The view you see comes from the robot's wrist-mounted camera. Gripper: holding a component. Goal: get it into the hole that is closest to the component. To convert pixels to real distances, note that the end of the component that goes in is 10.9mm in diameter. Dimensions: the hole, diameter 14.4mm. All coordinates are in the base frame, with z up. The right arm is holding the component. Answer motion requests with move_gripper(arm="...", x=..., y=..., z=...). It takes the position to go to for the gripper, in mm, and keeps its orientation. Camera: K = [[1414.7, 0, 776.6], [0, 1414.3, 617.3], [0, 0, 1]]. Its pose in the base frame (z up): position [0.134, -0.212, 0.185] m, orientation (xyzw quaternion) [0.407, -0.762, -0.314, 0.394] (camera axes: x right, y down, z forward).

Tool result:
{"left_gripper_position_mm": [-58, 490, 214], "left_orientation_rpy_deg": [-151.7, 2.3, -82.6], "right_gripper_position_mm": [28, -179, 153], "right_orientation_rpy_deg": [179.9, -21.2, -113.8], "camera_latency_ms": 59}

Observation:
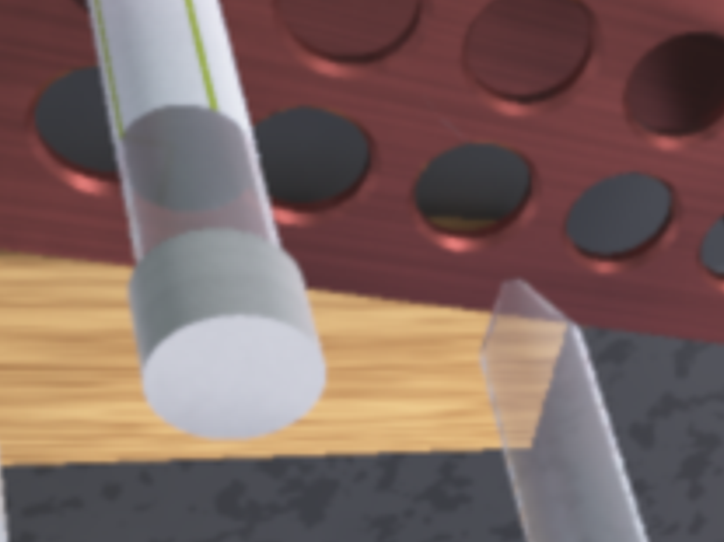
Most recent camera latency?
59 ms

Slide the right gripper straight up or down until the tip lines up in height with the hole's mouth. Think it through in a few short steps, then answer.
Now at [28, -179, 153]
Move by [0, 0, -22]
x: 28 + 0 = 28
y: -179 + 0 = -179
z: 153 - 22 = 131
So: move_gripper(arm="right", x=28, y=-179, z=131)
